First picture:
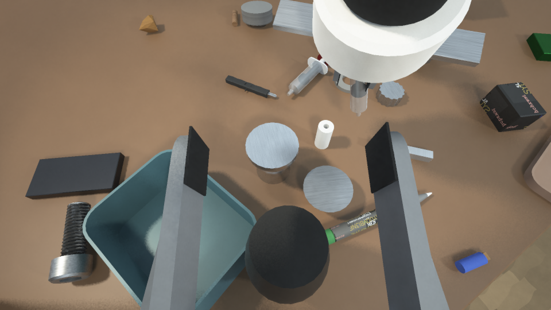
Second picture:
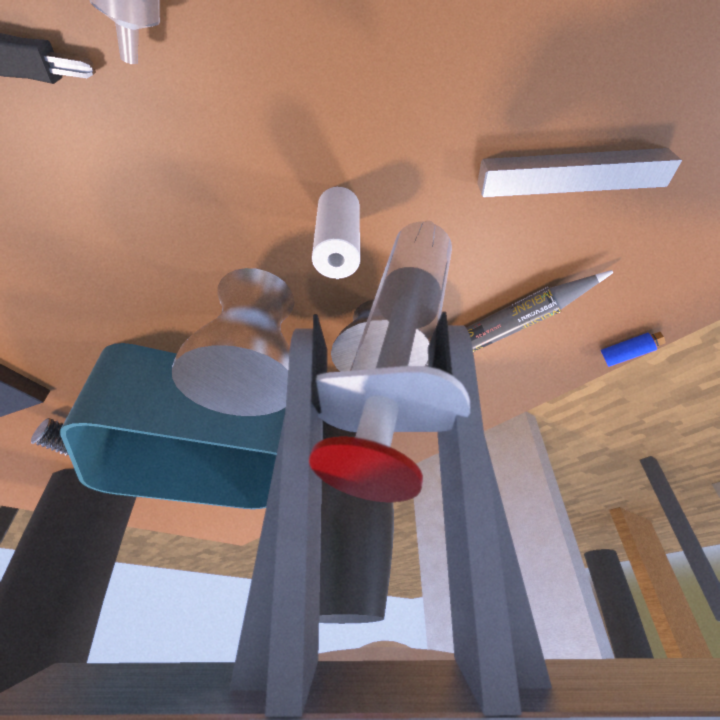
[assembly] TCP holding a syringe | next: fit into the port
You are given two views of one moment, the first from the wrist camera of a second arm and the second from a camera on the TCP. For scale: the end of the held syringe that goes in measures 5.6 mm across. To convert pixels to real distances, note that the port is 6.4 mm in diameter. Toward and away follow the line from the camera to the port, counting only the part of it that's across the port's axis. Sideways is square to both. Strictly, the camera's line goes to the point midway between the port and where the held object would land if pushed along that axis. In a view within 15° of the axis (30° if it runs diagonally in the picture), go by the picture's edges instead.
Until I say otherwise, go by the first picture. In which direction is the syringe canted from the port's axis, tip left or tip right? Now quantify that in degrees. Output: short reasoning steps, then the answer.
Tip at (358, 115)
30 mm back along its center line: (358, 94)
If it were straight, that would be at (366, 96)
The difference has a component of 7.9 px left
At about 1.05 px/mm, that's 7.9 / 1.05 = 7.5 mm
Its back end leans asin(7.5 / 30) = 14° that way, so its tip points right
=> right, 14°

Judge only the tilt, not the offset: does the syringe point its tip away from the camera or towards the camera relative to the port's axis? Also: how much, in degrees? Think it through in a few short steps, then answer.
If it were straight, the syringe would be seen about 41° from end-on
It's seen about 43° from end-on
Its back end leans 43 - 41 = 2° away from the camera, so its tip points towards the camera
=> towards, 2°

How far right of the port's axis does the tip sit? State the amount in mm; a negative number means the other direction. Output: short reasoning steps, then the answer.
Tip at (358, 115), port at (326, 126)
Gap along the axis ≈ 8.7 mm
Pushed straight in, it lands at (356, 119)
Its miss has a component of 26.1 px right
Scale that way ≈ 0.93 px/mm
Offset = 26.1 / 0.93 = 28.1 mm
=> +28.1

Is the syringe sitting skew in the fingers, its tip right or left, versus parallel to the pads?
right

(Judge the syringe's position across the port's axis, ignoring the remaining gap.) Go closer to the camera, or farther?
Closer.

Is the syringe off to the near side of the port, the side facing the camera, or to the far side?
far

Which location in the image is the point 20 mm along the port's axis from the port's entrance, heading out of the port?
(329, 114)

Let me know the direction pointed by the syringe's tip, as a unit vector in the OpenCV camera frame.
[0.24, 0.57, 0.79]

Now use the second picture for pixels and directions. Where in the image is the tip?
(428, 227)

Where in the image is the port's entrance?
(336, 260)

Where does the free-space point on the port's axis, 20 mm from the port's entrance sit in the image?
(334, 298)

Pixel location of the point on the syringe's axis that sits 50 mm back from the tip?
(398, 340)

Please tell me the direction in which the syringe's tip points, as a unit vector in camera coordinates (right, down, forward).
[0.24, -0.73, 0.64]

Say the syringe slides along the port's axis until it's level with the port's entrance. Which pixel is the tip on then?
(424, 212)

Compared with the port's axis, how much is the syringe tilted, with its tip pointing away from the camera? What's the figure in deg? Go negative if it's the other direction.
+4
